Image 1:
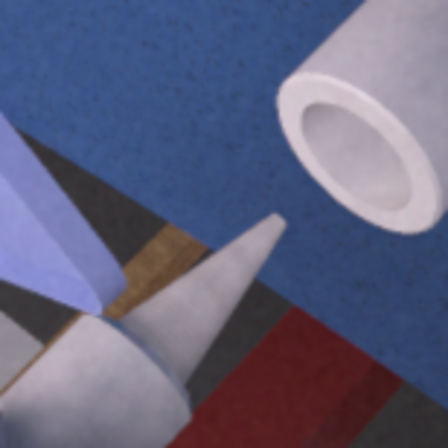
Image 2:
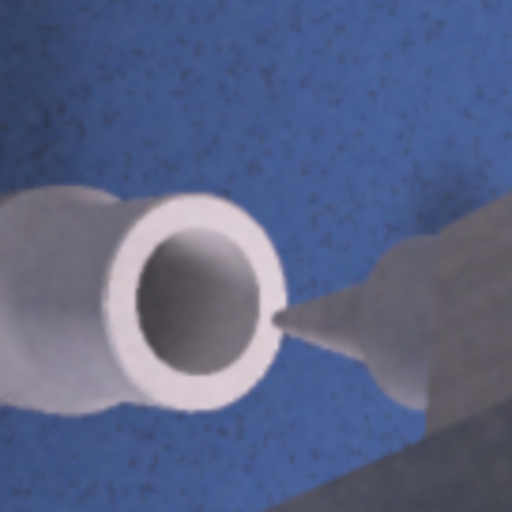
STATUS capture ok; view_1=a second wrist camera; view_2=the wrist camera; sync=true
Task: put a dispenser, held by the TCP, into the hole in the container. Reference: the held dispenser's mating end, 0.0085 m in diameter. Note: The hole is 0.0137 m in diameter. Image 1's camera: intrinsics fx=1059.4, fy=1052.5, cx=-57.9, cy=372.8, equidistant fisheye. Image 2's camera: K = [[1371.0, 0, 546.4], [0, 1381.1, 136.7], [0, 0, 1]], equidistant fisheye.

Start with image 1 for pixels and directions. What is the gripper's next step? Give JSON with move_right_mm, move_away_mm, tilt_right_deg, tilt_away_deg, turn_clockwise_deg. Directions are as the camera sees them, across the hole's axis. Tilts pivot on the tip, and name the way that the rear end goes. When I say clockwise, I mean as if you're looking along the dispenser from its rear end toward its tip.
{"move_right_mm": 1.2, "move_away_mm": 1.6, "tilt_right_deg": 0, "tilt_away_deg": 0, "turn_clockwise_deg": 0}
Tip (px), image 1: [279, 220]
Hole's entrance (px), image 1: [355, 157]
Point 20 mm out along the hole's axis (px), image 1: [223, 297]
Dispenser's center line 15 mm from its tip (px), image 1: [171, 332]
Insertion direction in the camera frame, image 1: [0.71, -0.70, 0.08]
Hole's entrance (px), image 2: [199, 301]
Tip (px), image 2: [279, 320]
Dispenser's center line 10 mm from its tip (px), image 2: [349, 321]
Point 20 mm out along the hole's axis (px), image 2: [327, 302]
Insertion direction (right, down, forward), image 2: [-0.71, 0.09, 0.69]
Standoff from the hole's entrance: 11.3 mm
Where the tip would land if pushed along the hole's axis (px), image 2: [211, 318]
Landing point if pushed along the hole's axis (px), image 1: [351, 143]
